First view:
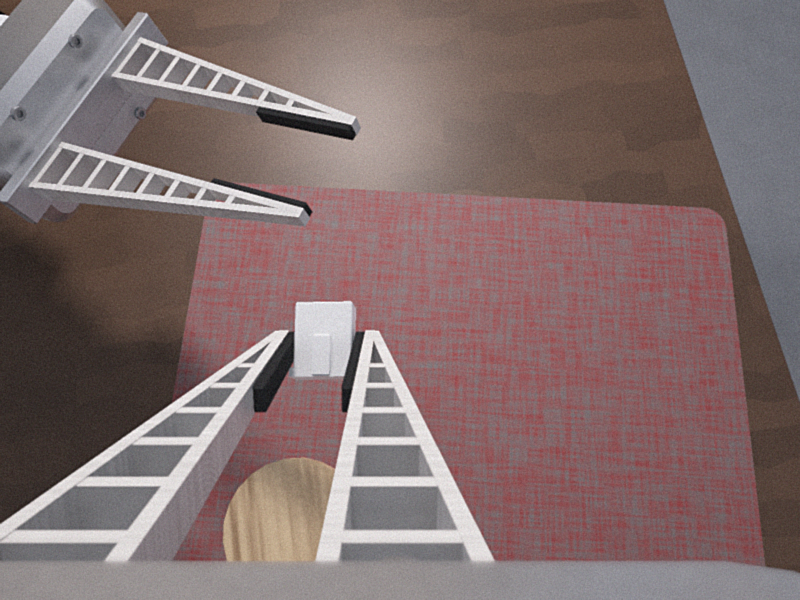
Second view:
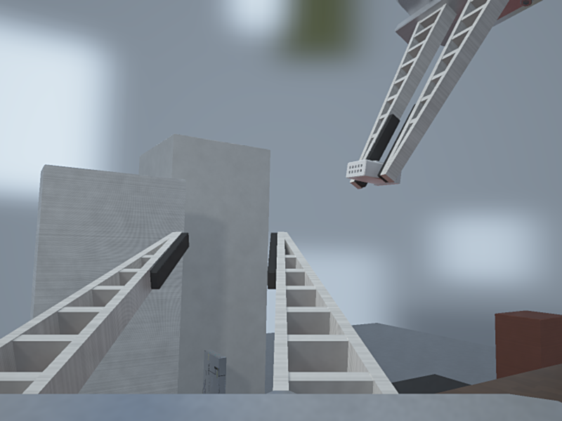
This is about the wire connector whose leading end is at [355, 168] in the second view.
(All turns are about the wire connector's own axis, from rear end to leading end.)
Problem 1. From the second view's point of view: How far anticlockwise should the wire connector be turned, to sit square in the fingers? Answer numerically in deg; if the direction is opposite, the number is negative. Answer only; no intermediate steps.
4.2
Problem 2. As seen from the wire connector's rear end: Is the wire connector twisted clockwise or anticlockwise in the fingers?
anticlockwise
